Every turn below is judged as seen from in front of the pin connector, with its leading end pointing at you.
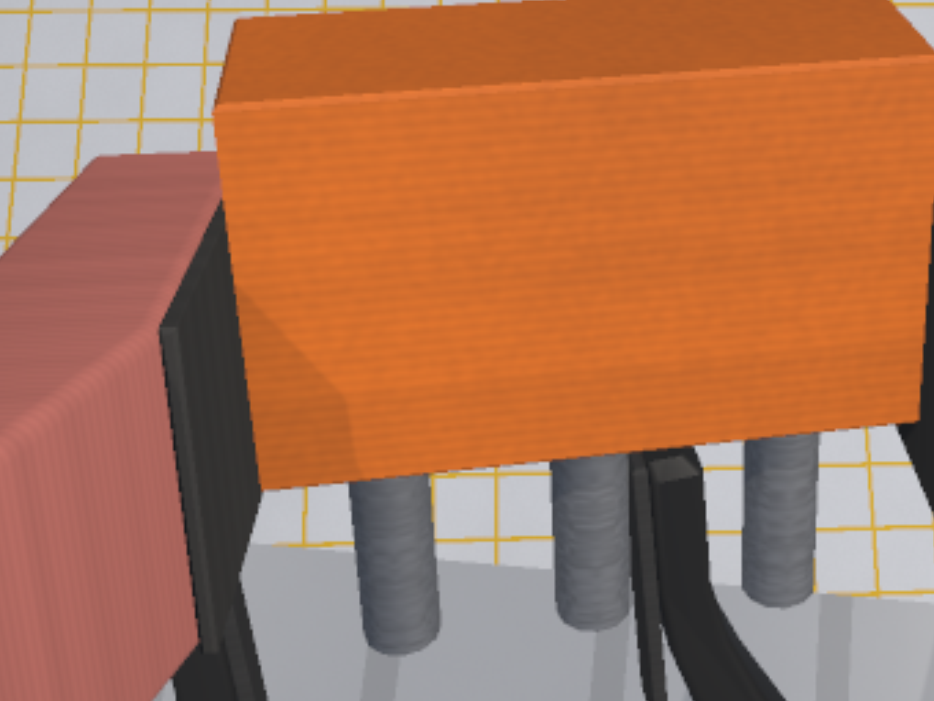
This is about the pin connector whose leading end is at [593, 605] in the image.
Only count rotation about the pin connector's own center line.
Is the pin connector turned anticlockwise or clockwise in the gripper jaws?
Clockwise
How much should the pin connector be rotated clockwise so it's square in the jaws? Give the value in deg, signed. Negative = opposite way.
-5
